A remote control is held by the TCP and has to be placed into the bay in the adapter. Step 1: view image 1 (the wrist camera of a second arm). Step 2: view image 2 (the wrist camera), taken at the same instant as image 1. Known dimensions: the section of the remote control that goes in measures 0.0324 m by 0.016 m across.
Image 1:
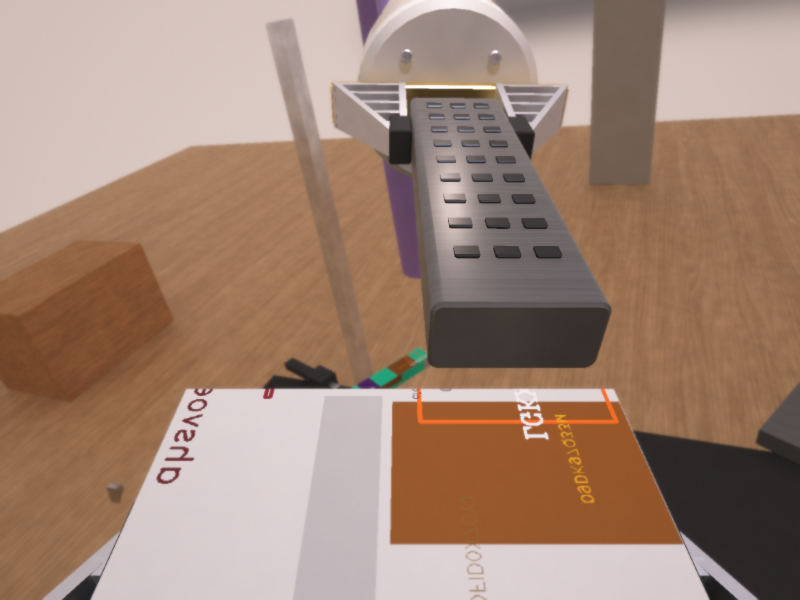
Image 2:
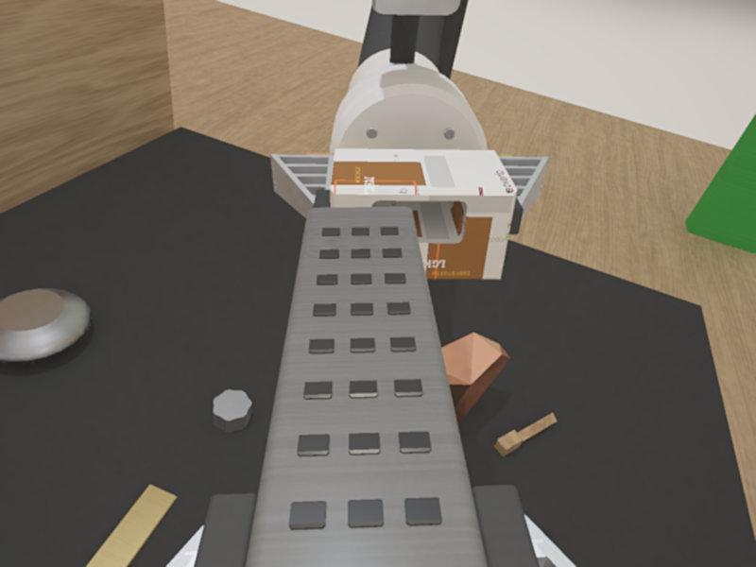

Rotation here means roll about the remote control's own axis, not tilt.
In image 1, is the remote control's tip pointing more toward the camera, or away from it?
Toward
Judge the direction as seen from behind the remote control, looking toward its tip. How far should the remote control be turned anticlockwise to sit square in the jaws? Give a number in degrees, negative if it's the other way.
0
